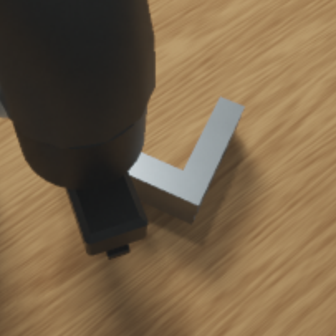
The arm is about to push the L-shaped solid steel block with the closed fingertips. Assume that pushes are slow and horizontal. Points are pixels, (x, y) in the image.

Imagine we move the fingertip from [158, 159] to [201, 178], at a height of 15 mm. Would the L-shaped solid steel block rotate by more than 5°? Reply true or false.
false
